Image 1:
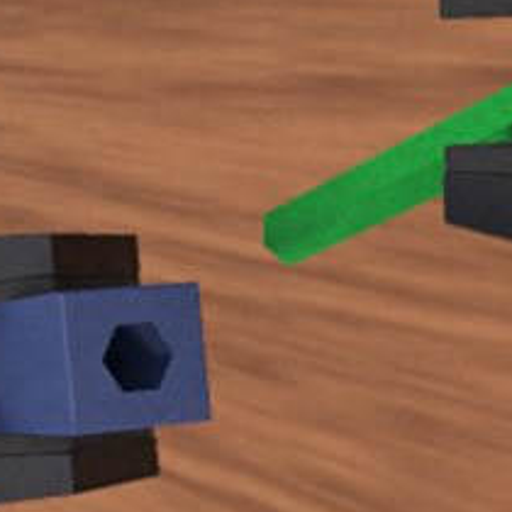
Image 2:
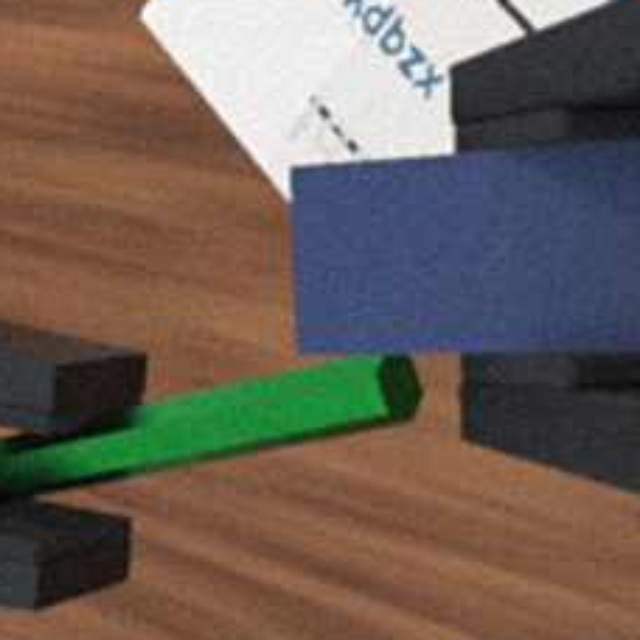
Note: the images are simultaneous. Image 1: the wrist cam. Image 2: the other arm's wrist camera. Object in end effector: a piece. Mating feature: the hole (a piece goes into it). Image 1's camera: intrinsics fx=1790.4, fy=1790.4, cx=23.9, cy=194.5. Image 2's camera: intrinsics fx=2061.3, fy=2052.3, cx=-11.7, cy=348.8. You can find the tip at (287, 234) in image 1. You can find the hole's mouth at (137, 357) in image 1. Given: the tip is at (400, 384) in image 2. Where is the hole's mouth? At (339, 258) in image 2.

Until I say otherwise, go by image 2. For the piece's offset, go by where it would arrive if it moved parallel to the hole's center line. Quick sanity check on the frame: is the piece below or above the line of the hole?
Below
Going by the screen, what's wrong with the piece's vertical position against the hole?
It's low
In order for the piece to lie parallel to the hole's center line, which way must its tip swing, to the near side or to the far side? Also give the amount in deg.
Far side, 9°
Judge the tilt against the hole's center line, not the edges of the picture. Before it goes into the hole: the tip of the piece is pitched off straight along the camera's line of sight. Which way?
Toward the lens
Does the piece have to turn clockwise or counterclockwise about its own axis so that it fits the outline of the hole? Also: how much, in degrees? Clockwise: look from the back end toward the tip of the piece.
Clockwise, 19°
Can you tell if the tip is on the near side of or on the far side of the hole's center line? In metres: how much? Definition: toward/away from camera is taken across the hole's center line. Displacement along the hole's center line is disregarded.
Far side, 0.0190 m
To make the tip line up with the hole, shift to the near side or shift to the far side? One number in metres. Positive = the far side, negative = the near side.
-0.0190
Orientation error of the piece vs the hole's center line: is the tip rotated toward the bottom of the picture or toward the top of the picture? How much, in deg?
Up, 10°
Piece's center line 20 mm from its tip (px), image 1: (394, 181)
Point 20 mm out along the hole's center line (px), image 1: (213, 351)
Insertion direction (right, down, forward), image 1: [-0.33, 0.11, 0.94]
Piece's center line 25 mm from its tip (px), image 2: (207, 426)
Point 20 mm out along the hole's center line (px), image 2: (149, 266)
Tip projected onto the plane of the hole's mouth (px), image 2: (437, 384)
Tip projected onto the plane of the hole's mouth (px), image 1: (271, 237)
